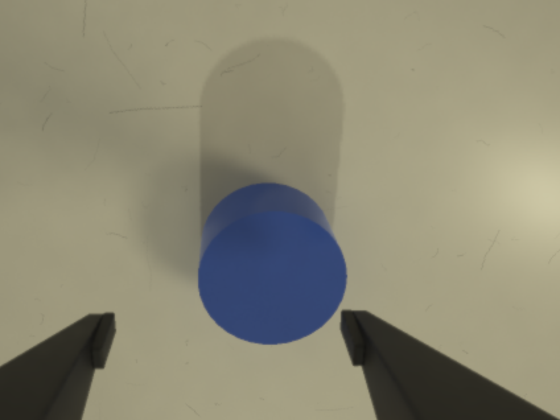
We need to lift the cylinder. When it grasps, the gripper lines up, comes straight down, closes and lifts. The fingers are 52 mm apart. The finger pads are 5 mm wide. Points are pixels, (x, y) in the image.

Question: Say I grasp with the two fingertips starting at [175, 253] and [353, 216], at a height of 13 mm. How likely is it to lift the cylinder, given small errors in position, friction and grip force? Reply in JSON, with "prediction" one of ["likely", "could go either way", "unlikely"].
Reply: {"prediction": "could go either way"}
